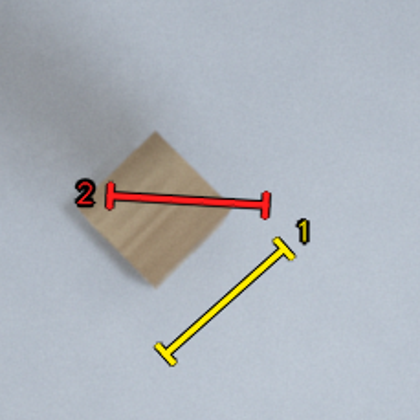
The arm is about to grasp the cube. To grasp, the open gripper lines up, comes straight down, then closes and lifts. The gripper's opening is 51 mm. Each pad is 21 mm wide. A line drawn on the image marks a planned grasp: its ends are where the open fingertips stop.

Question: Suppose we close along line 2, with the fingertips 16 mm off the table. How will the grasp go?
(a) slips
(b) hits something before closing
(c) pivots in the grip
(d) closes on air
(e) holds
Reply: b
